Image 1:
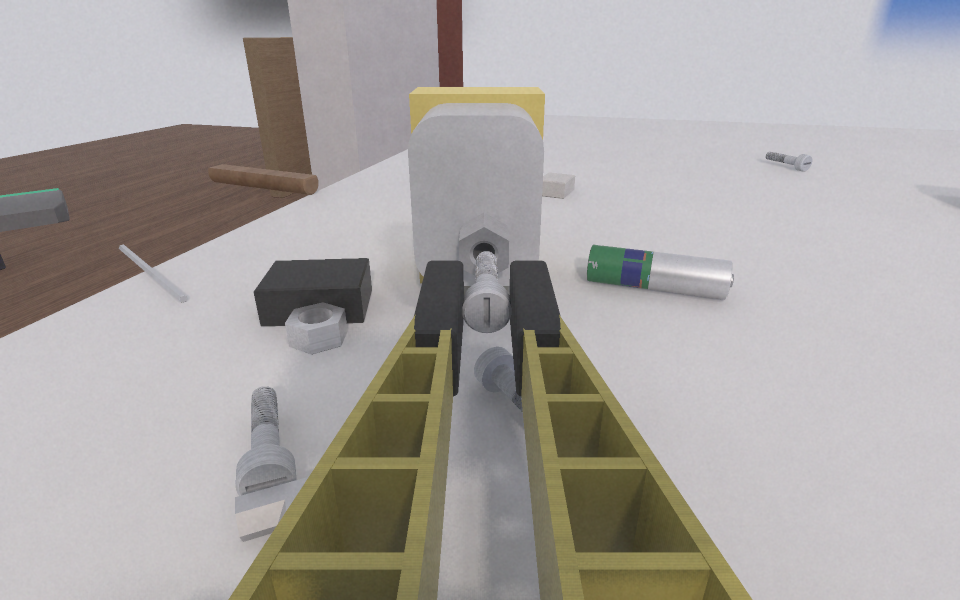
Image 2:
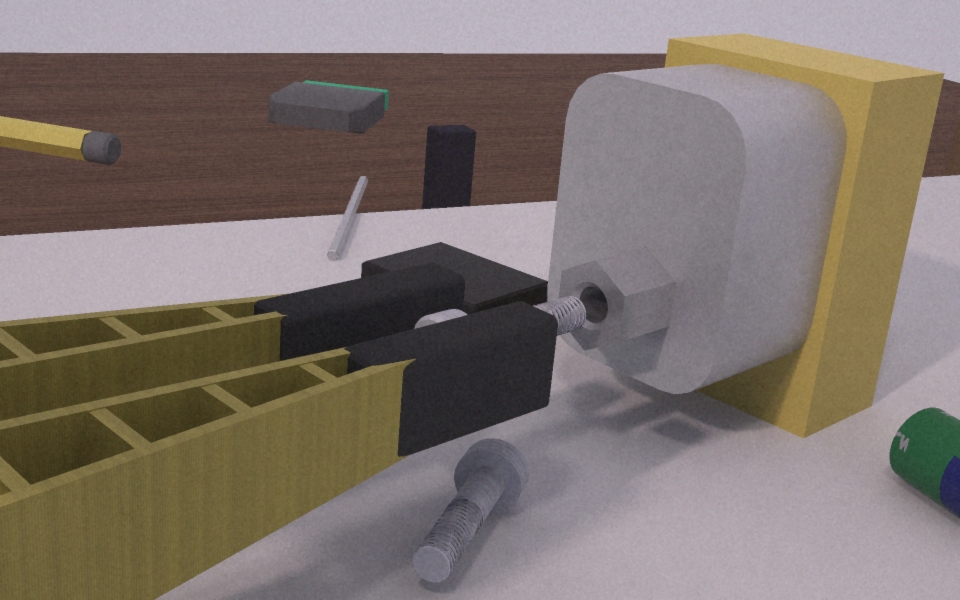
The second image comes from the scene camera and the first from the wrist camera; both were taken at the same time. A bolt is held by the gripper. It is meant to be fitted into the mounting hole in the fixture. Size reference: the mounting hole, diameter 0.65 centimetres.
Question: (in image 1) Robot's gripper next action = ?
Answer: Move the bolt 1 mm left. Then push it straight in.

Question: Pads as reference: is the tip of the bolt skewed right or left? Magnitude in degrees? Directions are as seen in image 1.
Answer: 0 deg
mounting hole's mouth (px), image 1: (484, 254)
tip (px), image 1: (486, 260)
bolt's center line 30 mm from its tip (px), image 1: (486, 309)
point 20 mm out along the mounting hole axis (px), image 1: (484, 283)
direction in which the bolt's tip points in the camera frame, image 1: [0.00, -0.44, 0.90]
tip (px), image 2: (574, 312)
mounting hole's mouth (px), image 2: (589, 306)
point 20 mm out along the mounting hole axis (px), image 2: (506, 329)
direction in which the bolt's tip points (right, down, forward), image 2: [0.72, -0.18, 0.66]
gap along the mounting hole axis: 5 mm
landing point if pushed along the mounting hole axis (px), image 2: (592, 307)
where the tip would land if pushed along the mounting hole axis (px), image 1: (486, 254)
